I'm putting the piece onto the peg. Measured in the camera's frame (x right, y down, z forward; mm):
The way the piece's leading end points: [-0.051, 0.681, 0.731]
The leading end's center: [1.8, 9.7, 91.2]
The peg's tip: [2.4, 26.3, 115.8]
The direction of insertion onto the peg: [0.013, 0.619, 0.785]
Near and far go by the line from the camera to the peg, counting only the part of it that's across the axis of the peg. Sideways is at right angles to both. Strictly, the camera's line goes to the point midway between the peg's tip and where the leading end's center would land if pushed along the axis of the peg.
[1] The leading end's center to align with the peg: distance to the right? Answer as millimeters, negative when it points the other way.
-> 0.2
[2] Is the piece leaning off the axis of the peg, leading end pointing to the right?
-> No
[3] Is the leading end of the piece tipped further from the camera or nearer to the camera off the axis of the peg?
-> Nearer
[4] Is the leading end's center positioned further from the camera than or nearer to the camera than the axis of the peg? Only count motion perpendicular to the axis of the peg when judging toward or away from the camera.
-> Nearer
